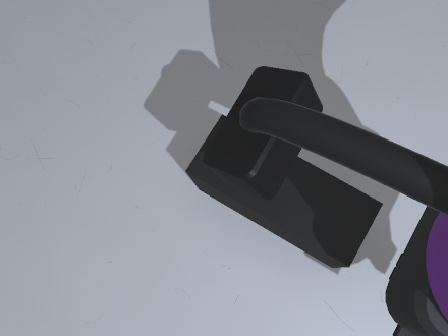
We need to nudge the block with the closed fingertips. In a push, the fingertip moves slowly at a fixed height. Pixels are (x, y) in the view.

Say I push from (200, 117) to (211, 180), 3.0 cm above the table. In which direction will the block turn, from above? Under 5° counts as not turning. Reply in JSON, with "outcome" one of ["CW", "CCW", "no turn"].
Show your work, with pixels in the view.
In the view, it goes mostly down.
The center of mass is at (280, 196).
The push's line passes left of the center of mass.
Pushing down, left of the center of mass, turns it counterclockwise.
Answer: {"outcome": "CCW"}
